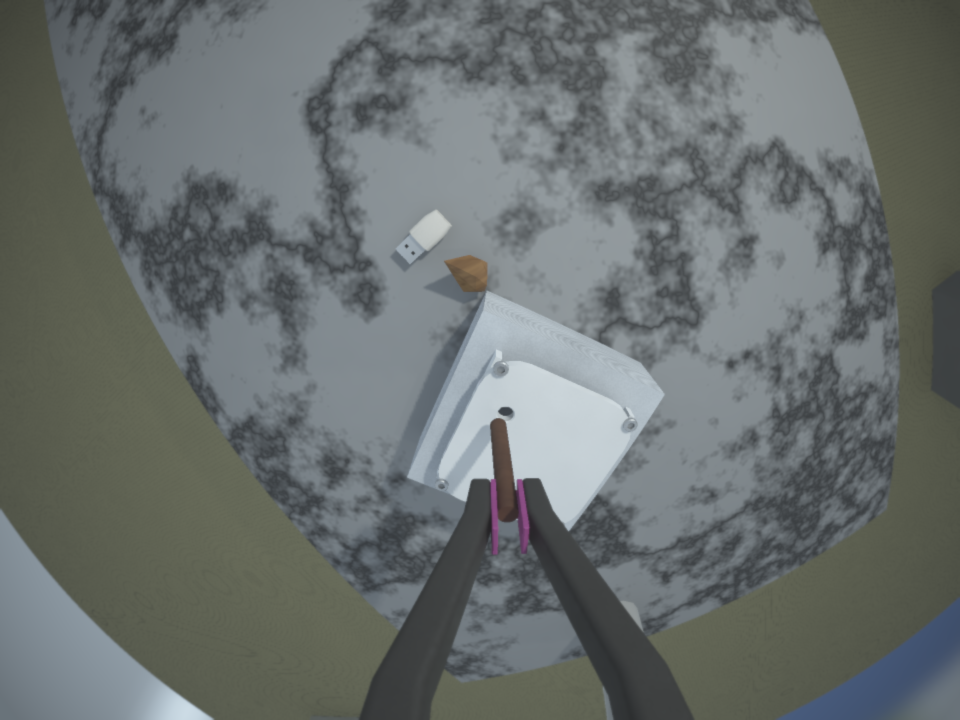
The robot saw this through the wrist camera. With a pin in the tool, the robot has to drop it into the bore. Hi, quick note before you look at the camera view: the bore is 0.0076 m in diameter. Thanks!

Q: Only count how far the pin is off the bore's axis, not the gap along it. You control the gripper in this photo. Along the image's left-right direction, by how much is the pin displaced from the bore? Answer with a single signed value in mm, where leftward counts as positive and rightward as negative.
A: +3.3 mm
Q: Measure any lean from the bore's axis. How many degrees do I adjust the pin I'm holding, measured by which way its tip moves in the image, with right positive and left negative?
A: 4°
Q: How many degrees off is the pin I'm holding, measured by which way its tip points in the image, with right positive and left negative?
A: -4°
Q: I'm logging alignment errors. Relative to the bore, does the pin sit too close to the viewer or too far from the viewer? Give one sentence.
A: It sits too far from the viewer.
